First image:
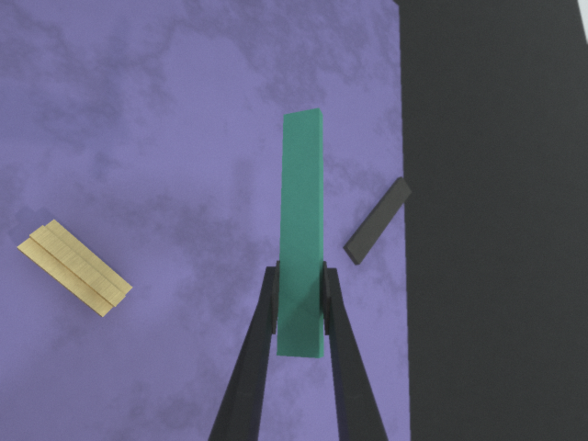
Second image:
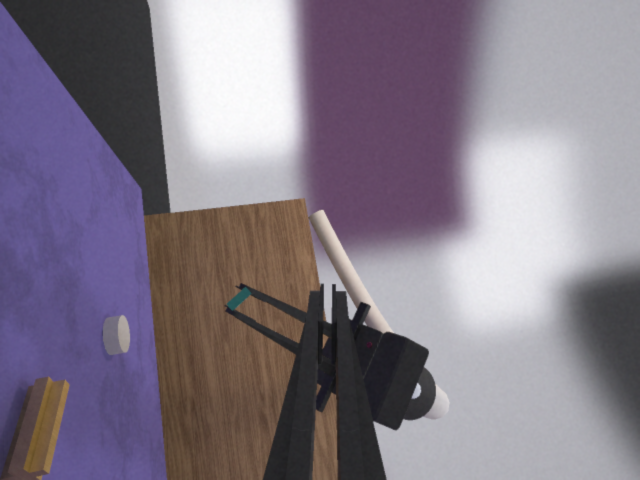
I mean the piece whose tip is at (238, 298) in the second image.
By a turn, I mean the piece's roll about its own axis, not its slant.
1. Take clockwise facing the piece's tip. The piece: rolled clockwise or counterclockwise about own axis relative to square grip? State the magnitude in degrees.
19.5° clockwise
